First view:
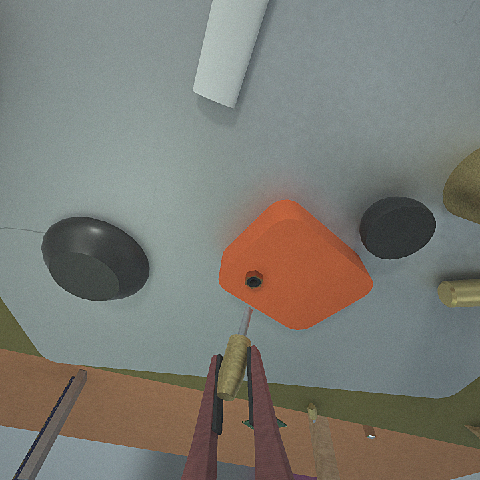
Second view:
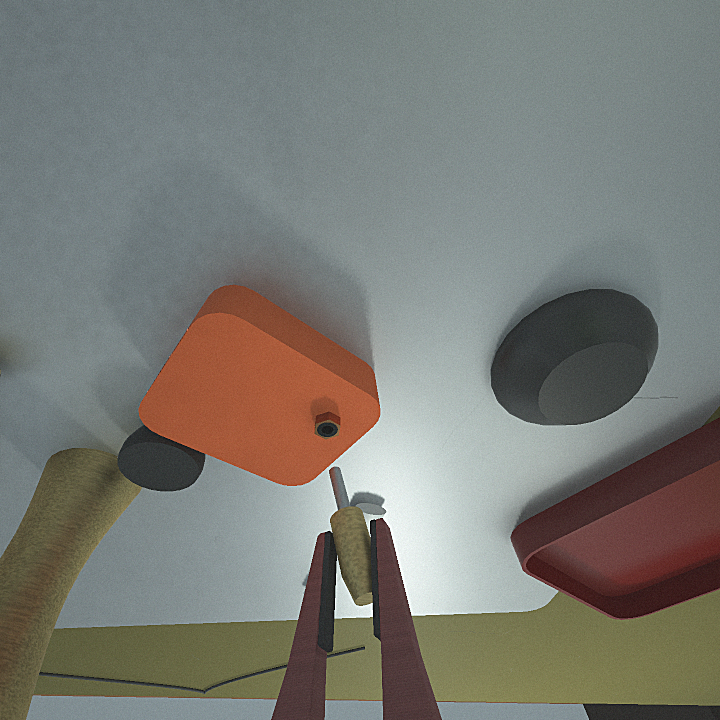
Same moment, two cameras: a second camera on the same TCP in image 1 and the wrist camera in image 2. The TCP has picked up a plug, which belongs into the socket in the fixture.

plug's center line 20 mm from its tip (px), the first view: [239, 345]
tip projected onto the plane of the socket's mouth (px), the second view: [333, 429]
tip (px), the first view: [248, 308]
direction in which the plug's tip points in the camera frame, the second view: [-0.26, -0.56, 0.79]
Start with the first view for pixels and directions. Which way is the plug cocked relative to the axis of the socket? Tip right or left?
right
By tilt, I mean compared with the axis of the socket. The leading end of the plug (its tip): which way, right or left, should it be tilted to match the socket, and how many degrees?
Left, 11.1°
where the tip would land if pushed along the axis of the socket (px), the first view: [249, 282]
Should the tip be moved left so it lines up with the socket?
no
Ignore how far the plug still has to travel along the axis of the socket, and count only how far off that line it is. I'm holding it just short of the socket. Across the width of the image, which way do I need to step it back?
To the right.
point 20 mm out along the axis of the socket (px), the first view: [253, 311]
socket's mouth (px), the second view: [327, 429]
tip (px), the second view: [334, 469]
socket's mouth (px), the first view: [253, 282]
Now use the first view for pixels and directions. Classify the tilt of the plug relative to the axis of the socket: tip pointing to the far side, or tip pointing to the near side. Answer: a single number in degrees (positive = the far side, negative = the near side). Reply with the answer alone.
-0.1
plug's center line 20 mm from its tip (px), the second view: [348, 523]
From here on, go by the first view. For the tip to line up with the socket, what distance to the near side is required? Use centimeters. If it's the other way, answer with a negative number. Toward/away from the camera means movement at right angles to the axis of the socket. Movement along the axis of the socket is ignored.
+0.01
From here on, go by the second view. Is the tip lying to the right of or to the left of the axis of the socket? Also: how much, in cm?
right, 0.24 cm
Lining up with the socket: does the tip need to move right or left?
left
